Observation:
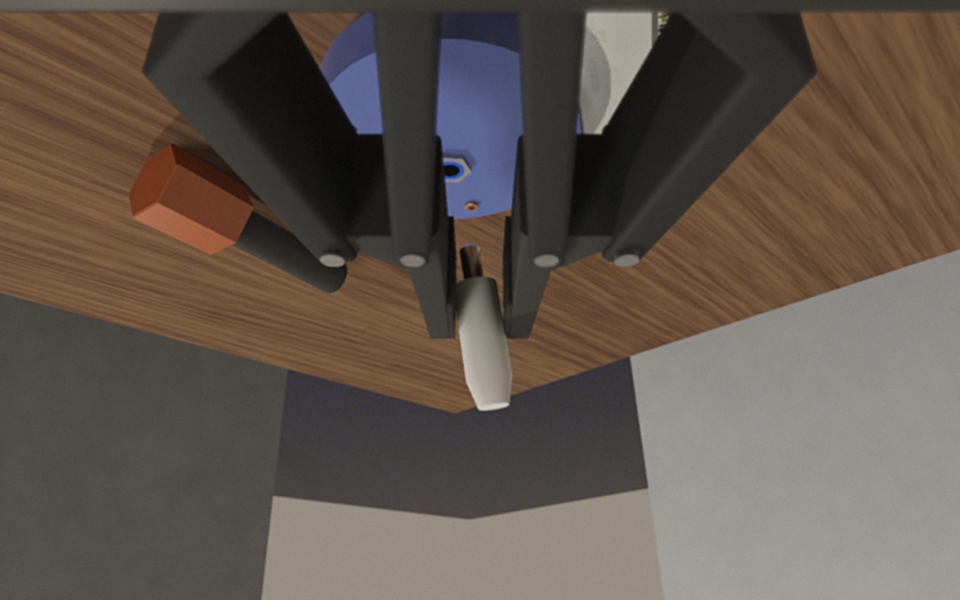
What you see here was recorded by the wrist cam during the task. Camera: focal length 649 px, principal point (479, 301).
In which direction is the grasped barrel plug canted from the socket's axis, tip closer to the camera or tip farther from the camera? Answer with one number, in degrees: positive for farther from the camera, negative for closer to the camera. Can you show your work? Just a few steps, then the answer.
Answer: Tip at (468, 246)
30 mm back along its center line: (485, 355)
If it were straight, that would be at (471, 351)
The difference has a component of 6.2 px farther from the camera
At about 1.51 px/mm, that's 6.2 / 1.51 = 4.1 mm
Its back end leans asin(4.1 / 30) = 8° that way, so its tip points closer to the camera
Final answer: -8
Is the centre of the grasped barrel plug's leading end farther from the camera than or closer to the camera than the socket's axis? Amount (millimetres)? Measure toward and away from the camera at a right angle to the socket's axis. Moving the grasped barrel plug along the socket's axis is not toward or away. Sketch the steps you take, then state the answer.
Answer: Tip at (468, 246), socket at (450, 170)
Gap along the axis ≈ 36.2 mm
Pushed straight in, it lands at (466, 140)
Its miss has a component of 29.6 px closer to the camera
Scale that way ≈ 2.15 px/mm
Offset = 29.6 / 2.15 = 13.8 mm
Final answer: Closer, 13.8 mm
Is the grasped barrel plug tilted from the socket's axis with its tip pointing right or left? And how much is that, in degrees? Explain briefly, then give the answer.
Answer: Tip at (468, 246)
30 mm back along its center line: (485, 355)
If it were straight, that would be at (471, 351)
The difference has a component of 14.9 px right
At about 4.01 px/mm, that's 14.9 / 4.01 = 3.7 mm
Its back end leans asin(3.7 / 30) = 7° that way, so its tip points left
Final answer: Left, 7°
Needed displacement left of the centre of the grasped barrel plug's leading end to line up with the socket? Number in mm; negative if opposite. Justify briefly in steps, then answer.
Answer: Tip at (468, 246), socket at (450, 170)
Gap along the axis ≈ 36.2 mm
Pushed straight in, it lands at (466, 140)
Its miss has a component of 16.8 px right
Scale that way ≈ 3.32 px/mm
Offset = 16.8 / 3.32 = 5.1 mm
Final answer: 5.1
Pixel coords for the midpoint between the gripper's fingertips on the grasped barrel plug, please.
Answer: (479, 296)
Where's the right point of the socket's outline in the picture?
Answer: (460, 170)
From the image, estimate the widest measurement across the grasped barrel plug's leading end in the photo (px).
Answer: 14 px
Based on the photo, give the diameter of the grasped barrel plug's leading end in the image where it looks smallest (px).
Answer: 6 px
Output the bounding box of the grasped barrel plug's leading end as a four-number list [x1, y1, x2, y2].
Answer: [461, 243, 475, 249]
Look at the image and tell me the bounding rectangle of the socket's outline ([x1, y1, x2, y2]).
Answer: [440, 164, 460, 176]
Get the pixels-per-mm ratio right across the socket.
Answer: 3.2
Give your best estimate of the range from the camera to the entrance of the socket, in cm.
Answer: 20.6 cm
